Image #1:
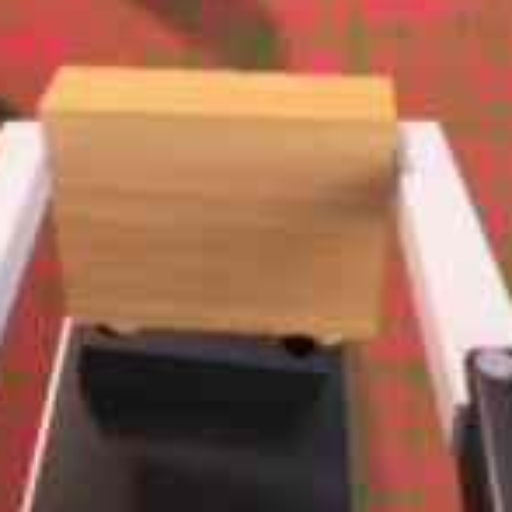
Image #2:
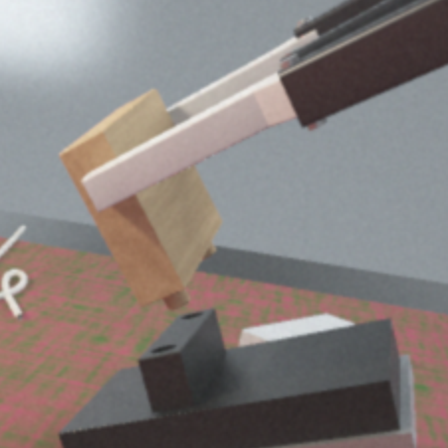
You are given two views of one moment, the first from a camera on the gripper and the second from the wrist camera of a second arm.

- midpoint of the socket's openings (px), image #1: [207, 332]
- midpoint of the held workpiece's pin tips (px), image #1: [225, 327]
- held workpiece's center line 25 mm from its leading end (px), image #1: [223, 235]
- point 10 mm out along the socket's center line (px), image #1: [213, 307]
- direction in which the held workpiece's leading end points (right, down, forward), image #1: [0.00, 0.86, 0.51]
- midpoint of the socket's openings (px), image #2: [178, 331]
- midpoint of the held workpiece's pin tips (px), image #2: [194, 278]
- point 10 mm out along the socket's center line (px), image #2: [171, 302]
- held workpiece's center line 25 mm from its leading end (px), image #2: [159, 211]
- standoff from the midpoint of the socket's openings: 16 mm
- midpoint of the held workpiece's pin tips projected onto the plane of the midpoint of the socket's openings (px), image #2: [205, 324]
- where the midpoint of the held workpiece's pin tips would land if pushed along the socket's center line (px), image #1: [216, 367]

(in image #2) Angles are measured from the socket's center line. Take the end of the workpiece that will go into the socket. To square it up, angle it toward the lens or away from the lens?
Toward the lens

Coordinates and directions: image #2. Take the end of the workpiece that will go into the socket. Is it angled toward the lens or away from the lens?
Away from the lens

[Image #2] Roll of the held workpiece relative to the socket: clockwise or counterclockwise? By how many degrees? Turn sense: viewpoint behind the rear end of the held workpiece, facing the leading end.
3° clockwise

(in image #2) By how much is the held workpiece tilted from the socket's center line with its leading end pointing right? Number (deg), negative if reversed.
+12

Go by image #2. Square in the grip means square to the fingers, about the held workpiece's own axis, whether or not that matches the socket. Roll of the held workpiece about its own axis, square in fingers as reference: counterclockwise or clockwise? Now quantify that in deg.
4° clockwise
